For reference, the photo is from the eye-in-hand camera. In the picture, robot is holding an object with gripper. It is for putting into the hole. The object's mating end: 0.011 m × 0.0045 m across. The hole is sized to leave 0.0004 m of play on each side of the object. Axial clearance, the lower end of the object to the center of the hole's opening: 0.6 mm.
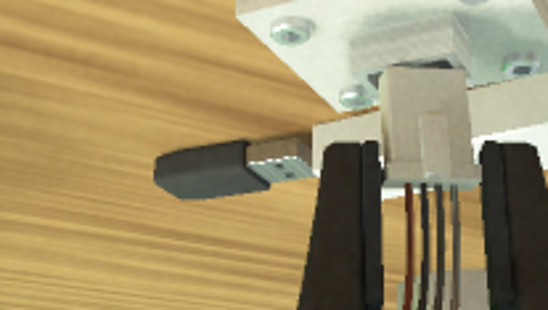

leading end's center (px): (421, 73)
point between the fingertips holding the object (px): (429, 147)
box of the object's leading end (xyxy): [377, 65, 465, 81]
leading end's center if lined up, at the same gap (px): (411, 78)
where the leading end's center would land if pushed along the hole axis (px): (421, 69)
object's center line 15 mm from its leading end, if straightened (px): (426, 179)
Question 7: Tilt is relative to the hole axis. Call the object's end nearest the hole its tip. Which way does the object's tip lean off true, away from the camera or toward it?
Toward
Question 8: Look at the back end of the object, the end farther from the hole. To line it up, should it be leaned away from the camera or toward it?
Toward it
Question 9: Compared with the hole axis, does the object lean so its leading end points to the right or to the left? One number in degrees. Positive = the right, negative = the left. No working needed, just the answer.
-2
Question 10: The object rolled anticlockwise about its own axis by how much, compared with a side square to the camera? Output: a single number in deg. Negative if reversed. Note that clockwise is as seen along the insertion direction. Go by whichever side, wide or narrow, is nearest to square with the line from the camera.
-18
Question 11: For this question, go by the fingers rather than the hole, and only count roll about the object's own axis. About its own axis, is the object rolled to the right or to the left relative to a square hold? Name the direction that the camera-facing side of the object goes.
right
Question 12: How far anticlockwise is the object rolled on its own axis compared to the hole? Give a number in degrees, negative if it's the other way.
-35
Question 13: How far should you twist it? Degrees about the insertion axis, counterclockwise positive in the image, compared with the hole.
+35
